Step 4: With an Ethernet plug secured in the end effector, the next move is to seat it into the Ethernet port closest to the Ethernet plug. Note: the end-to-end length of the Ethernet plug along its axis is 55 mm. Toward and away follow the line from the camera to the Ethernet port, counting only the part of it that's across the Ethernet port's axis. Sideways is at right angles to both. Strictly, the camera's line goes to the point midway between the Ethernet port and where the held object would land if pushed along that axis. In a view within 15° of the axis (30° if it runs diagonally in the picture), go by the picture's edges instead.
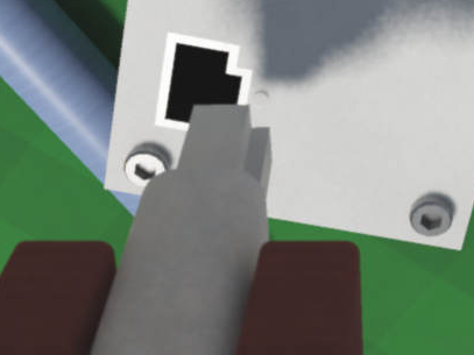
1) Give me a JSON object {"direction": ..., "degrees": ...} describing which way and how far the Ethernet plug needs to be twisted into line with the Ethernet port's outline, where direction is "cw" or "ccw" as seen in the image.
{"direction": "cw", "degrees": 12}

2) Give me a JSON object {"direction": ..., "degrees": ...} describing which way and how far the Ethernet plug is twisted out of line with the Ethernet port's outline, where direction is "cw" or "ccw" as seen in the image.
{"direction": "ccw", "degrees": 12}

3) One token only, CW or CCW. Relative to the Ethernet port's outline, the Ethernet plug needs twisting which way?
CW

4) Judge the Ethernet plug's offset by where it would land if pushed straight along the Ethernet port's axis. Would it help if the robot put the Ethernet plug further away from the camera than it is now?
Yes

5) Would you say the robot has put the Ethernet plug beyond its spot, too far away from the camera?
No

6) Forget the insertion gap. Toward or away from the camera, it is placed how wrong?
Too much toward the camera

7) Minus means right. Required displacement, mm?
5.9 mm

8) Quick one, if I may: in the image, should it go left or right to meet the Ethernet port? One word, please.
left

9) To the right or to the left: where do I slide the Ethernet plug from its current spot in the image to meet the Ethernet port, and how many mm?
To the left, 5.9 mm

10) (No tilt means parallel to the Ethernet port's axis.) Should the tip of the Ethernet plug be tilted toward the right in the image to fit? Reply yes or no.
yes
